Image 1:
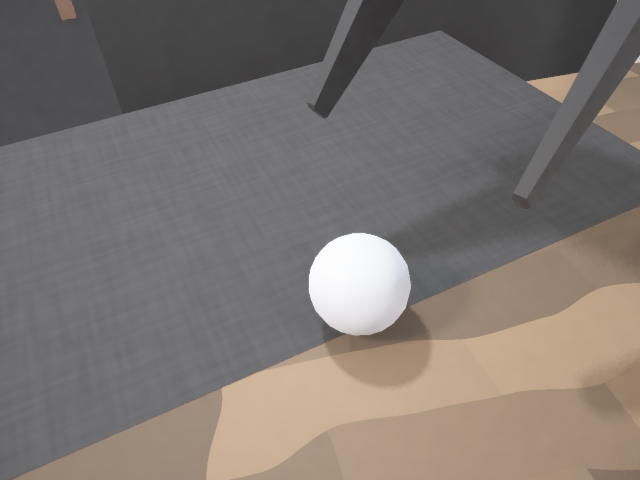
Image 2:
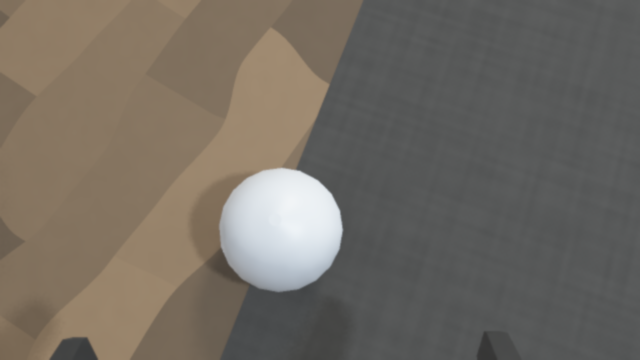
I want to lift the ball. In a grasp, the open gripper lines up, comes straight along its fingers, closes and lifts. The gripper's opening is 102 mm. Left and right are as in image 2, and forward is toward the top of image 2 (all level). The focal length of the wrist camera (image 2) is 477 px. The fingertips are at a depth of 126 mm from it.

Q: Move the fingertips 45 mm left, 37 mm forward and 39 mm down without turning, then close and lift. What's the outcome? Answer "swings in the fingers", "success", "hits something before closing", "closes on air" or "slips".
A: hits something before closing
